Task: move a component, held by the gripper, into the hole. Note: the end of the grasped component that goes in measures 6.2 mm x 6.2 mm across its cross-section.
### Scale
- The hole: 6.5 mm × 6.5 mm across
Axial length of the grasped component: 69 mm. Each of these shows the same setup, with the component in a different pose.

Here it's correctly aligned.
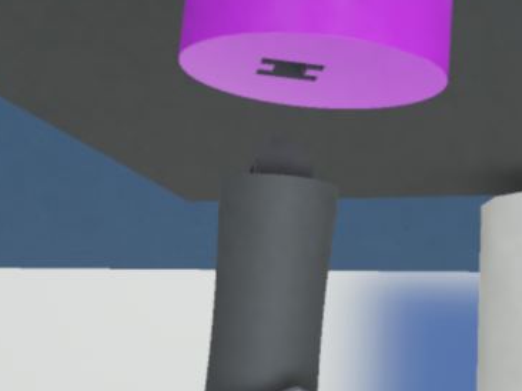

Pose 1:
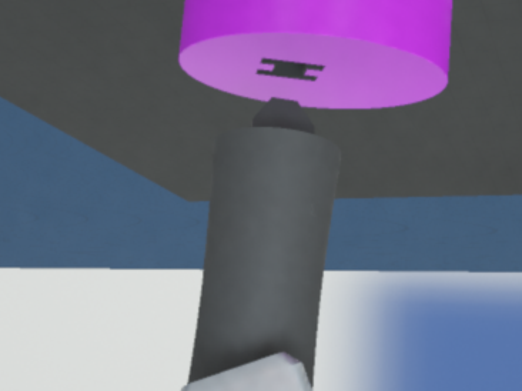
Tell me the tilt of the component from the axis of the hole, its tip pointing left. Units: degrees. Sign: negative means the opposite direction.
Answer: -1.3

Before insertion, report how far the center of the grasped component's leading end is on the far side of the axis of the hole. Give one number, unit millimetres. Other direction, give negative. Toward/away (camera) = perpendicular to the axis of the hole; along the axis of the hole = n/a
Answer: -6

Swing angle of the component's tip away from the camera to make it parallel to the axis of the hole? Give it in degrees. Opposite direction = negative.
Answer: -4.8

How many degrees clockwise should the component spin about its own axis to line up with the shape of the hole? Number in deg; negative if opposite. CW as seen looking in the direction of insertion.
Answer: -1.2

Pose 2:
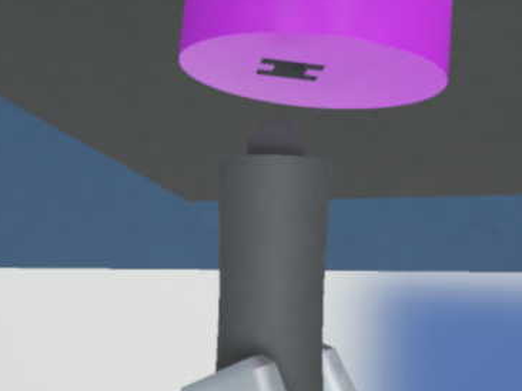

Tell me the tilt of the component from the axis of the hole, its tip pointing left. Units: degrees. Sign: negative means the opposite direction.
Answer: +3.5

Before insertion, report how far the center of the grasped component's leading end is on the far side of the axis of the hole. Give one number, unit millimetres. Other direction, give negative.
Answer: +3

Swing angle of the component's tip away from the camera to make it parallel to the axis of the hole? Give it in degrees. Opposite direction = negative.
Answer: +2.9

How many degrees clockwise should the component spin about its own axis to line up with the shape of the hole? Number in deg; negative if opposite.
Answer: +5.8

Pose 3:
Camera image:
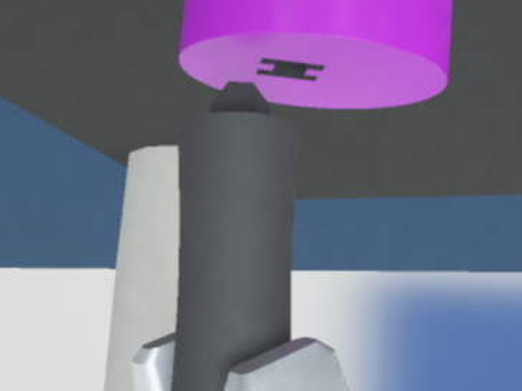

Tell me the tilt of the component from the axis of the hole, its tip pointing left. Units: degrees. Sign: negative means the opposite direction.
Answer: +4.0

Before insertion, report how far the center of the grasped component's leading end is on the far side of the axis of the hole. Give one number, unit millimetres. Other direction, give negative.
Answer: -2

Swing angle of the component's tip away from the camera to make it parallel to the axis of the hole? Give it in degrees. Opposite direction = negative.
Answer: -2.3

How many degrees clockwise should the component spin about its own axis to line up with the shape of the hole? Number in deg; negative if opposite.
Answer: +1.9

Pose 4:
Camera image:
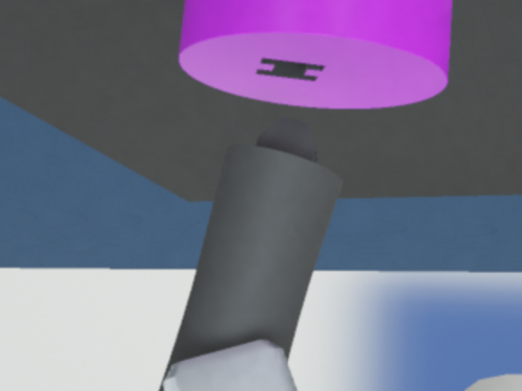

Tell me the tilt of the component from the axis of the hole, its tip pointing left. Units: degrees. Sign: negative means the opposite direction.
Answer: -10.6

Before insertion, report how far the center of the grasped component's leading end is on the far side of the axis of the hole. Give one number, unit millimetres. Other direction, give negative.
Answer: -1

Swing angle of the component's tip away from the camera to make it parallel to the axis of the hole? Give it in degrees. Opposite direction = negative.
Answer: -1.5

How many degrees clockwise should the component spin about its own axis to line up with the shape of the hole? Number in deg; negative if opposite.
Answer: +12.3

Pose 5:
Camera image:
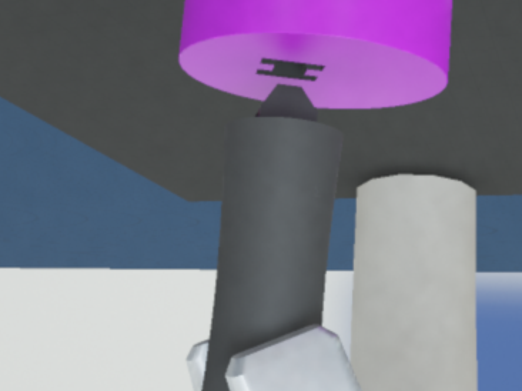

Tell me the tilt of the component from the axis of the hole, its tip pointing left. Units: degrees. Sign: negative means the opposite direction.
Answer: -0.1

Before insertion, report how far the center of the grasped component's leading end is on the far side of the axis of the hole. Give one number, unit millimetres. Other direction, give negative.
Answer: 0

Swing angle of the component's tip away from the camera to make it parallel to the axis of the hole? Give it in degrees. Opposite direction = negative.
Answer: +0.4

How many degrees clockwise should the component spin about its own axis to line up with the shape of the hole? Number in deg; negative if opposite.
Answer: 0.0

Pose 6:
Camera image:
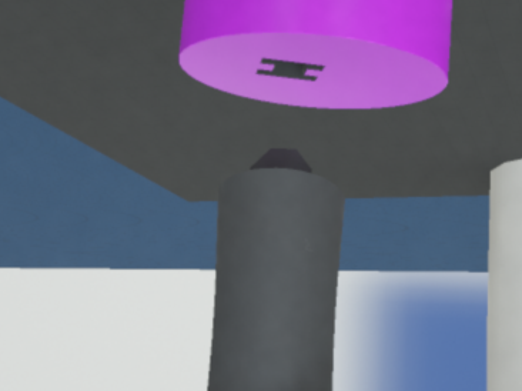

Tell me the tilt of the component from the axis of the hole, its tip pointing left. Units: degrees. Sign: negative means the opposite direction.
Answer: +1.5

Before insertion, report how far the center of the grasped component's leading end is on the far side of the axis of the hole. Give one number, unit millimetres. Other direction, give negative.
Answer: -4

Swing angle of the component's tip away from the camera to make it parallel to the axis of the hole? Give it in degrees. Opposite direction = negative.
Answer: -14.6

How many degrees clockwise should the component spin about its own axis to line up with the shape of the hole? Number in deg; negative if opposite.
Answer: +12.2

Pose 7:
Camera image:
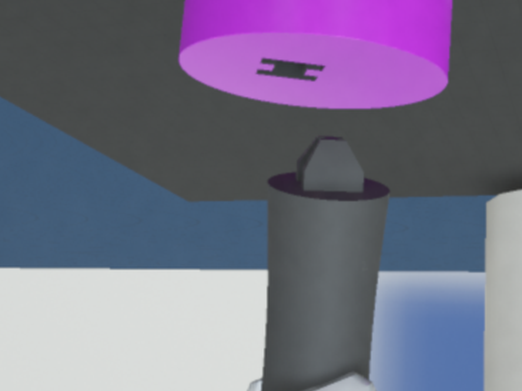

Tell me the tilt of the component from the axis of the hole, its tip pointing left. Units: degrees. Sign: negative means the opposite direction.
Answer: +1.2

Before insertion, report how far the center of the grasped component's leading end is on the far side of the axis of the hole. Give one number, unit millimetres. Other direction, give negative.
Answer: -4

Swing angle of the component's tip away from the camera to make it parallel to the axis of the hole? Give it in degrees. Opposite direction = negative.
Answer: +19.4

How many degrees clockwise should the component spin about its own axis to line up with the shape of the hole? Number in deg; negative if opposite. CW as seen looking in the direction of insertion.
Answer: 0.0
